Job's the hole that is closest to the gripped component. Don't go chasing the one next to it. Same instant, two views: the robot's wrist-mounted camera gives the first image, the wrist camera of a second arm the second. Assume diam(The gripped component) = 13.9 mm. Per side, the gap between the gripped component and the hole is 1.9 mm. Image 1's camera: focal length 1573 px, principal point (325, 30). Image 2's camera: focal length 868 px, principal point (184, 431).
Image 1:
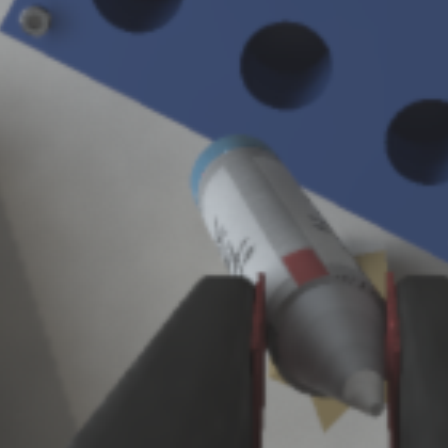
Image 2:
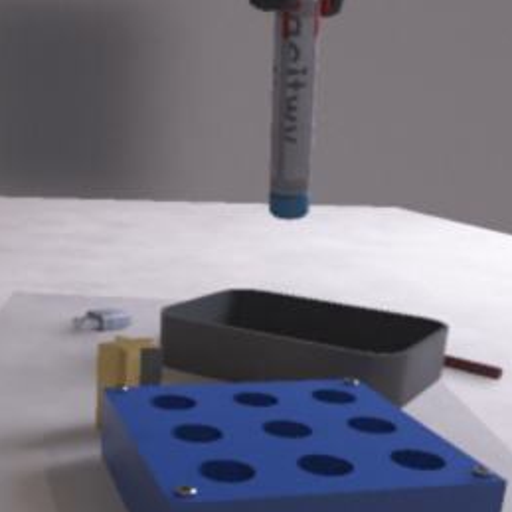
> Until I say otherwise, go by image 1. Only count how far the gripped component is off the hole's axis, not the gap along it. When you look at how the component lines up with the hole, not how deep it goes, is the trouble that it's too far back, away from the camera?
No

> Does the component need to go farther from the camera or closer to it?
Farther from the camera, by 2.4 mm.

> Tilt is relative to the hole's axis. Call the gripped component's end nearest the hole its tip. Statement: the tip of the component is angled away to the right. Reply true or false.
false

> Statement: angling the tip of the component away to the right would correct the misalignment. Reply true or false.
true

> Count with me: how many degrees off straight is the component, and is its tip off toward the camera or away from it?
8 degrees, away from the camera.

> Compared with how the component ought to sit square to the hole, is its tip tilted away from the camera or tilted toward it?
Away from the camera

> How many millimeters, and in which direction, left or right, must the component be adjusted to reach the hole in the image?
6.1 mm, right

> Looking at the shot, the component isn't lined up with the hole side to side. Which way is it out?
Left
